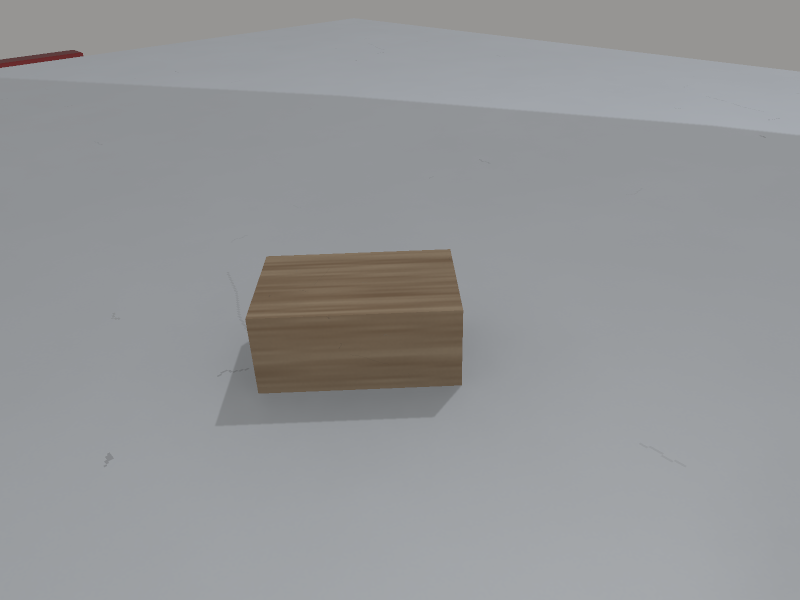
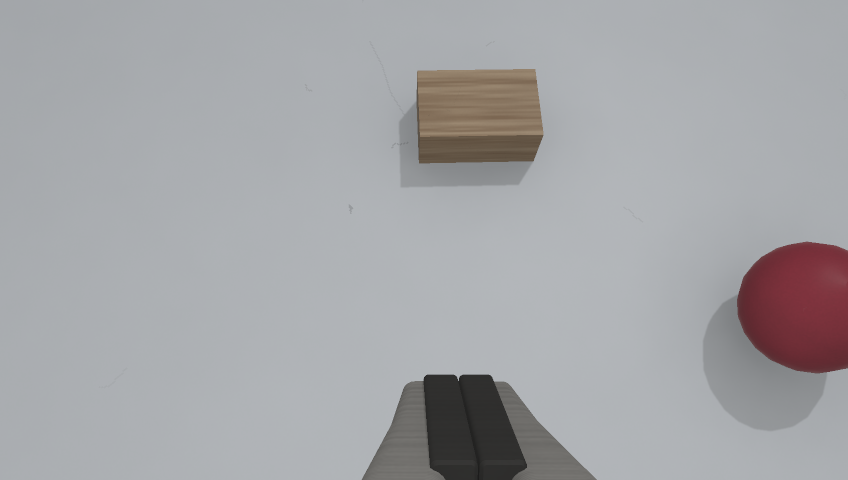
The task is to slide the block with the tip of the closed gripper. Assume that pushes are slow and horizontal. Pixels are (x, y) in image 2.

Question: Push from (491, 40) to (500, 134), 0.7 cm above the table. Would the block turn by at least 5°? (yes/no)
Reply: yes
